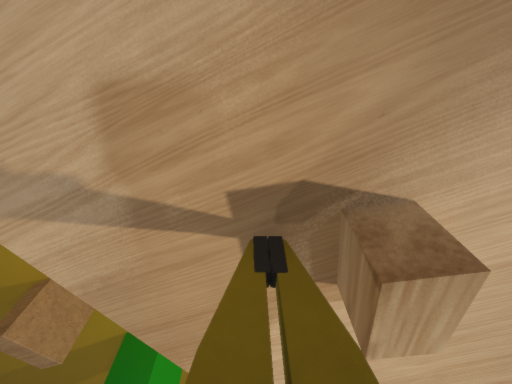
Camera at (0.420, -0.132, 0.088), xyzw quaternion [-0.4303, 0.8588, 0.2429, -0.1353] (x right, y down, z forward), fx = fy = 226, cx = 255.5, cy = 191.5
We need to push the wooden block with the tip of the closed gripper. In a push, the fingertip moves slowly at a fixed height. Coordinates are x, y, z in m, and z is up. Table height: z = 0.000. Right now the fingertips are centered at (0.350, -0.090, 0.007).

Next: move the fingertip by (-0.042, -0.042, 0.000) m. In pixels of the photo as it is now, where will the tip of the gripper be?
(380, 253)

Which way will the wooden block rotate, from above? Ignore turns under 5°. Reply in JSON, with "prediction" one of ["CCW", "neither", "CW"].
{"prediction": "CW"}

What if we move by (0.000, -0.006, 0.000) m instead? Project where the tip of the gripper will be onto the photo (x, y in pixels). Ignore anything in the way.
(278, 237)

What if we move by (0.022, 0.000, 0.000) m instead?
(240, 215)

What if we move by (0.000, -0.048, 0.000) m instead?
(358, 192)
